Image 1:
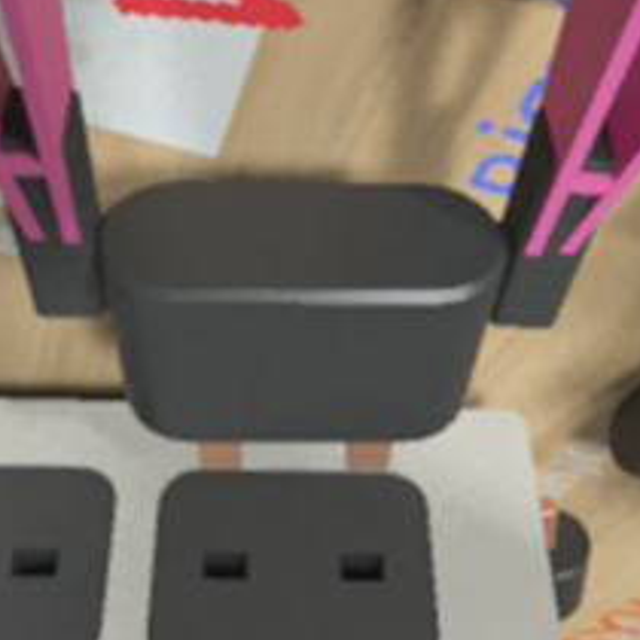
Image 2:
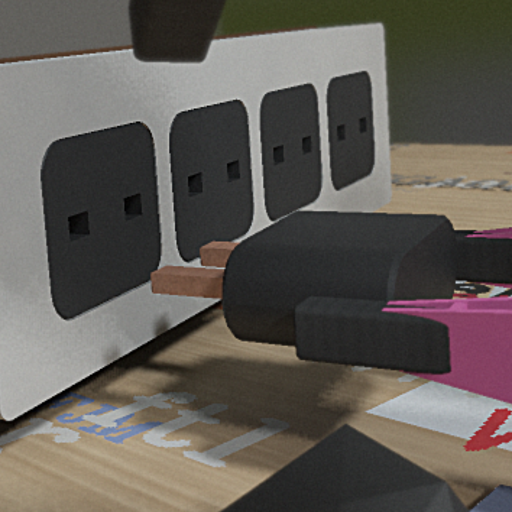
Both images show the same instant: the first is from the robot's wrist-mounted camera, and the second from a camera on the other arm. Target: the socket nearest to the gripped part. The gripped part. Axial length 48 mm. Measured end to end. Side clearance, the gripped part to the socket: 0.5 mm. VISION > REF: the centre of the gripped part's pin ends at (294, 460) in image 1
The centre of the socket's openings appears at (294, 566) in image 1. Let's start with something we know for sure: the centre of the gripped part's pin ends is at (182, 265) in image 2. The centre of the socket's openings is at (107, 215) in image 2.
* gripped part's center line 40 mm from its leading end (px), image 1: (301, 281)
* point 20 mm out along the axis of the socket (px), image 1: (299, 508)
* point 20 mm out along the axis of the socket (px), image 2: (192, 218)
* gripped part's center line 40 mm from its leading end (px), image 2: (383, 278)
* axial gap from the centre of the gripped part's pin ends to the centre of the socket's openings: 17 mm
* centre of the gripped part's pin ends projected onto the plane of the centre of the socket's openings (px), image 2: (112, 261)
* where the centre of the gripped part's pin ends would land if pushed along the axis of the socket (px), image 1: (290, 511)

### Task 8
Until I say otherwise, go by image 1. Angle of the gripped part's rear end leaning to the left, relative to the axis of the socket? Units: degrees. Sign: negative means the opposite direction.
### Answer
1.1

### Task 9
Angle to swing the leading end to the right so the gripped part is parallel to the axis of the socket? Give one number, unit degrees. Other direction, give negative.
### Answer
-1.1

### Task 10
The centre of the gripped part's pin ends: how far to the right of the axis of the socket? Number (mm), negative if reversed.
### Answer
-1

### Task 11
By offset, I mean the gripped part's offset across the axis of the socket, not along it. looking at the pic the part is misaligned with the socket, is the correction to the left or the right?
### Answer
to the right

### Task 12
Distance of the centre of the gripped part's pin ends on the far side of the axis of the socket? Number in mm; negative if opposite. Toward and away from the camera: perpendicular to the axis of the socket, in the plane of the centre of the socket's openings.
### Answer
10

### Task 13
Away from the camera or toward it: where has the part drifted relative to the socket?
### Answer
Away from it
